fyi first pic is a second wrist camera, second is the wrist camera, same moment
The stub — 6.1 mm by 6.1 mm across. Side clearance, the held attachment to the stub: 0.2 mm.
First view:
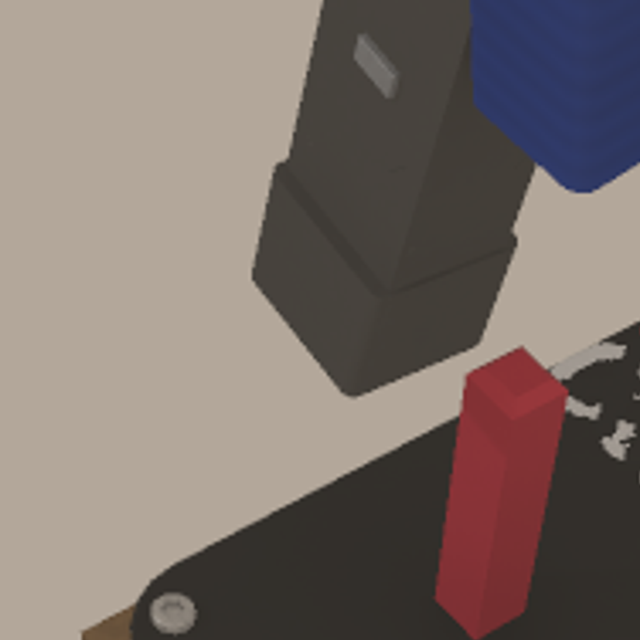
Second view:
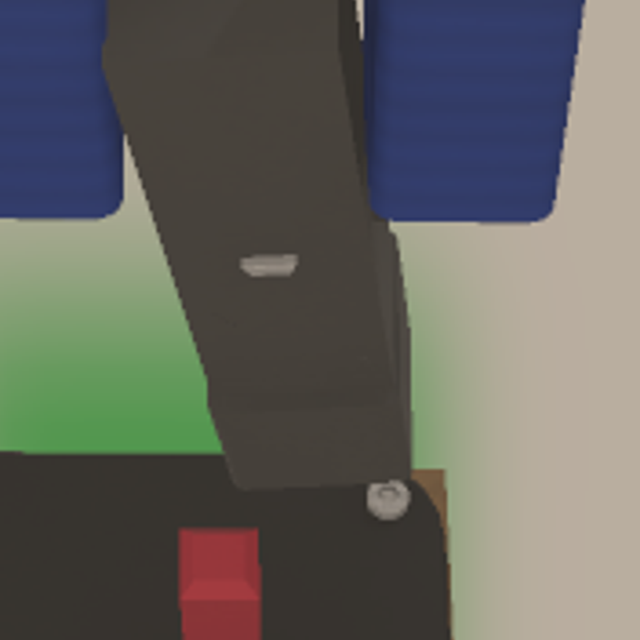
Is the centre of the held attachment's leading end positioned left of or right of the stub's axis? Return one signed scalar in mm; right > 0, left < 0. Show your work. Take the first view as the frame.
Leading end at x=366, y=310, stub at x=518, y=373
Gap along the axis ≈ 5.4 mm
Pushed straight on, it lands at x=363, y=359
Its miss has a component of 156.3 px left
Scale that way ≈ 12.27 px/mm
Offset = 156.3 / 12.27 = 12.7 mm
=> -12.7

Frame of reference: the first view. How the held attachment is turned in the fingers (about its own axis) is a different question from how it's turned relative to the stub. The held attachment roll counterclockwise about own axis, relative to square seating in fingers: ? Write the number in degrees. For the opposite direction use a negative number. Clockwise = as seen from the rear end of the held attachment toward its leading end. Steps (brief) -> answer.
Across its leading end, its midline runs from x=316, y=248 to x=417, y=373
Square in the fingers, that would run from x=315, y=249 to x=419, y=373
So it's rolled about 1° clockwise
=> -1

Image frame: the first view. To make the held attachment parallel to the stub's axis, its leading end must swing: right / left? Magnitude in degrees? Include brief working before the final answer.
Leading end at x=366, y=310
20 mm back along its center line: x=422, y=123
If it were straight, that would be at x=382, y=101
The difference has a component of 42.7 px right
At about 14.37 px/mm, that's 42.7 / 14.37 = 3.0 mm
Its rear end leans asin(3.0 / 20) = 9° that way, so its leading end points left
=> 9° right

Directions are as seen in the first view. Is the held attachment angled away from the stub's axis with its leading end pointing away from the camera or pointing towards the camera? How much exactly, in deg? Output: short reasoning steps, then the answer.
If it were straight, the held attachment would be seen about 46° from end-on
It's seen about 43° from end-on
Its rear end leans 46 - 43 = 3° towards the camera, so its leading end points away from the camera
=> 3° away

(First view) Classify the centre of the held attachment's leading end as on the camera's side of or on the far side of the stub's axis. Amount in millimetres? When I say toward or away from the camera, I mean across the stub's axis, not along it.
1.1 mm to the camera's side

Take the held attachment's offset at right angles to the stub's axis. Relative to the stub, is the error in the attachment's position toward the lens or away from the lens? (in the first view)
Toward the lens
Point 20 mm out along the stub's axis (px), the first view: x=551, y=181
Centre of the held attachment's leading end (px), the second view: x=322, y=405
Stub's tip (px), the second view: x=219, y=557
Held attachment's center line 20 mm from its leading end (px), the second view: x=286, y=253
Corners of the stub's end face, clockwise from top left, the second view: x=193, y=534, x=244, y=534, x=245, y=580, x=193, y=580
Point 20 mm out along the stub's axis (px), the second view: x=213, y=410
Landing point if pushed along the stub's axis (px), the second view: x=320, y=444

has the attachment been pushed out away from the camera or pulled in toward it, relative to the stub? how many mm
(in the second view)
pushed out away from the camera, 10.1 mm
